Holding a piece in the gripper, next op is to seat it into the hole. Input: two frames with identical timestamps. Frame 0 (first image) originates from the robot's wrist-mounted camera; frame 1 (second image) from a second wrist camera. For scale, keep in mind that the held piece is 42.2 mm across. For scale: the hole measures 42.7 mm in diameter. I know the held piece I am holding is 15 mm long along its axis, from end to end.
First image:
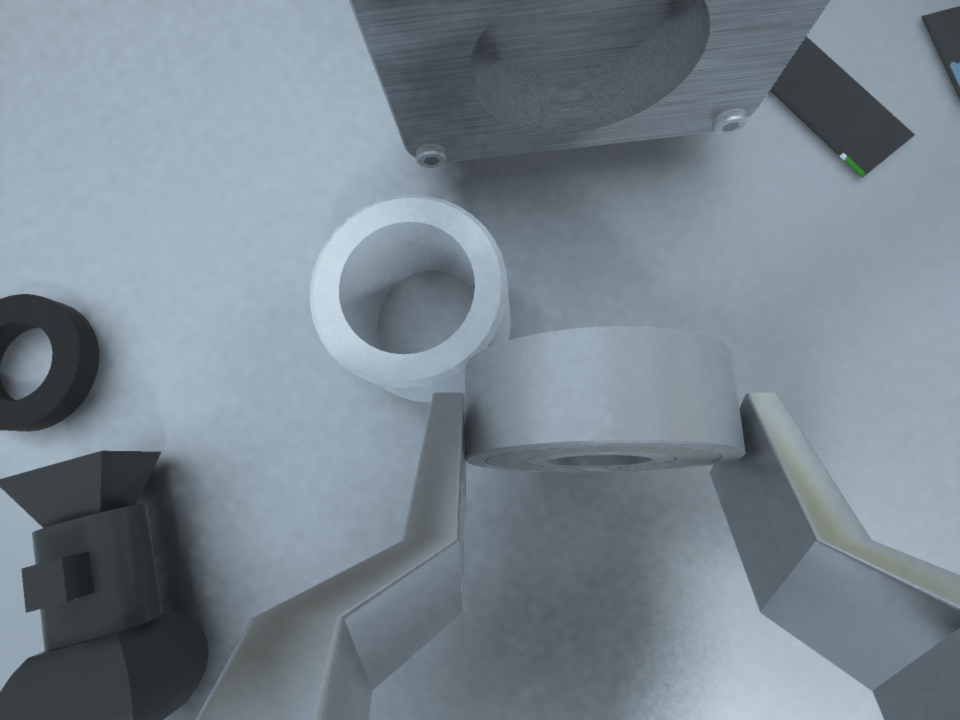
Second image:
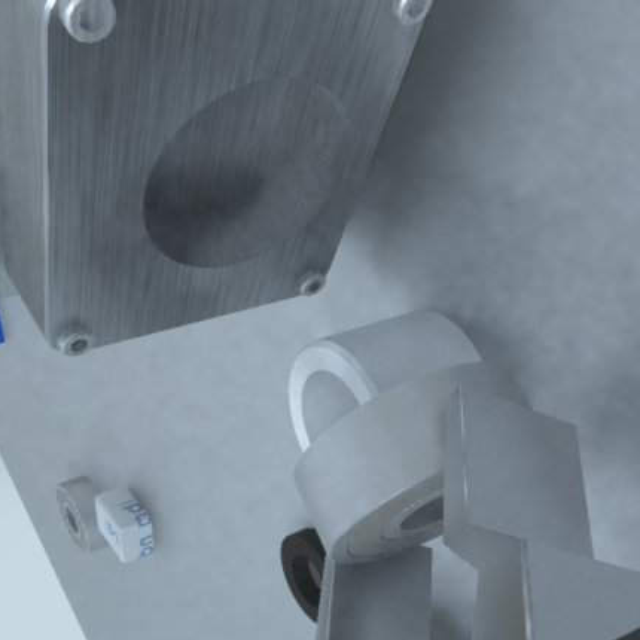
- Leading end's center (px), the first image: [593, 369]
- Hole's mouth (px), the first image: [585, 65]
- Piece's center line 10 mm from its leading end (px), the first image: [596, 429]
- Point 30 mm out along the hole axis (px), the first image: [605, 219]
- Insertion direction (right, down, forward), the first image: [-0.08, -0.98, 0.18]
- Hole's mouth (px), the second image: [251, 181]
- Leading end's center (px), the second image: [405, 432]
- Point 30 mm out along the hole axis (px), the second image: [336, 303]
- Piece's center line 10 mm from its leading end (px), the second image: [430, 482]
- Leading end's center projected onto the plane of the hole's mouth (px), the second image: [246, 203]
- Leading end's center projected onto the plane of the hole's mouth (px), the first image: [556, 69]

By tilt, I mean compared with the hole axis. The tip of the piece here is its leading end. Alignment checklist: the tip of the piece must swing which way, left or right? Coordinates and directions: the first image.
left

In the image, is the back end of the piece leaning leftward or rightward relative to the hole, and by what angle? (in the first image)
Leftward, 3°

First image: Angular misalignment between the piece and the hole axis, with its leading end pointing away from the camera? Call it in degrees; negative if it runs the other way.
7

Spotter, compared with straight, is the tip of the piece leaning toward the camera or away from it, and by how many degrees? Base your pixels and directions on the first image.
Away from the camera, 7°

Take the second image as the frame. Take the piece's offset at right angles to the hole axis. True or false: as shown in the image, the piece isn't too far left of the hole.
False

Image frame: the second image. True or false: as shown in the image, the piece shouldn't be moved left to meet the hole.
True
